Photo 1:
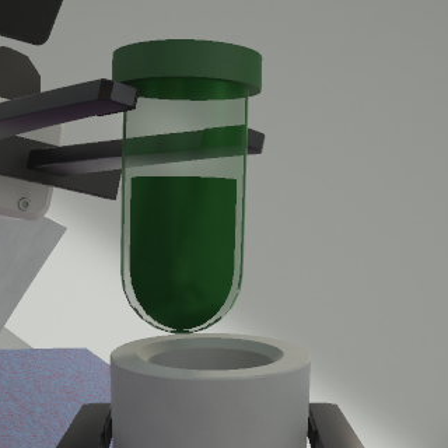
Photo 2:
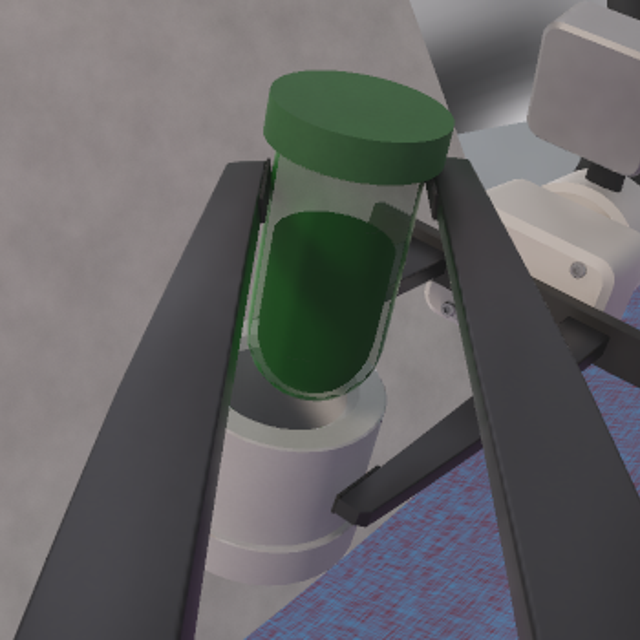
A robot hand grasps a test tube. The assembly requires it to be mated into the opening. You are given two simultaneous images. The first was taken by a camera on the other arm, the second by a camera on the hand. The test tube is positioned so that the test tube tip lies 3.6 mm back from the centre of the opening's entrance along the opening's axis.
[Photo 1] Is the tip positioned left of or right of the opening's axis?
Left
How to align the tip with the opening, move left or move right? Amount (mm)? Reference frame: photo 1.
Right, 5.9 mm
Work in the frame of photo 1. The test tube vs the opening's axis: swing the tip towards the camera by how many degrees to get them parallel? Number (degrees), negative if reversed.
-1
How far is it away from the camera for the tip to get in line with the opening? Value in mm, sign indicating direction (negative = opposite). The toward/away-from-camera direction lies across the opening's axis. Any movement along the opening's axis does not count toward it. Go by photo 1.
-2.4
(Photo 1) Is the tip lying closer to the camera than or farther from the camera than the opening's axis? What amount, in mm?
Farther, 2.4 mm
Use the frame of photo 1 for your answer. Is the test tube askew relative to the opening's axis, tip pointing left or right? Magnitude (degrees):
Left, 1°
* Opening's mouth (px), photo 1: (210, 352)
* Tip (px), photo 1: (180, 332)
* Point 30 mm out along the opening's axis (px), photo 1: (211, 198)
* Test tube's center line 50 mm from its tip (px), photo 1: (186, 79)
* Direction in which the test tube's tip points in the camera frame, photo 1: [-0.03, 0.97, 0.24]
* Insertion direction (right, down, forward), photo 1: [-0.01, 0.97, 0.26]
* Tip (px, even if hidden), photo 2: (305, 384)
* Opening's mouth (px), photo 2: (284, 378)
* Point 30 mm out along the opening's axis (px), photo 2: (314, 242)
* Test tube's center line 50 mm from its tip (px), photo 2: (357, 131)
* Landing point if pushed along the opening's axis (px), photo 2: (301, 399)
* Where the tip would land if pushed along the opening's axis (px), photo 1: (180, 349)
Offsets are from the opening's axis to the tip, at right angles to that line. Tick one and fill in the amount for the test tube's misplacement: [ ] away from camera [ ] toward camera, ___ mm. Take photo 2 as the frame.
Toward camera, 5.0 mm
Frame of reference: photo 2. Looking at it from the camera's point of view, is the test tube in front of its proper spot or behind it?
front
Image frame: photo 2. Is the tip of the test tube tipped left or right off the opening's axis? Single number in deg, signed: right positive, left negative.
1
